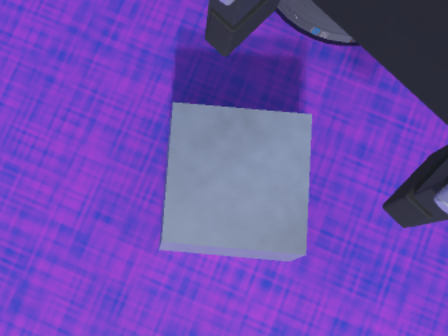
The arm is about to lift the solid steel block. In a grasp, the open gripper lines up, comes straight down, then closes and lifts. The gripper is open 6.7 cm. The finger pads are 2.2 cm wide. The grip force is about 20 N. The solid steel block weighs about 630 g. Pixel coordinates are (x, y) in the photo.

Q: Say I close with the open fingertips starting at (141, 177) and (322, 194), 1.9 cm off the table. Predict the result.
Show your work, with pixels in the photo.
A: Way in: clear.
The fingers overlap it by 1.2 cm from their tips.
Width at the pads: 4.9 cm
Once gripped, the pads press on it head-on.
Weight: about 630 g
Center of mass: (233, 184), 0.1 cm horizontally from the middle of where it's gripped
The pads can hold that.
Answer: It's held firmly, and lifts cleanly.
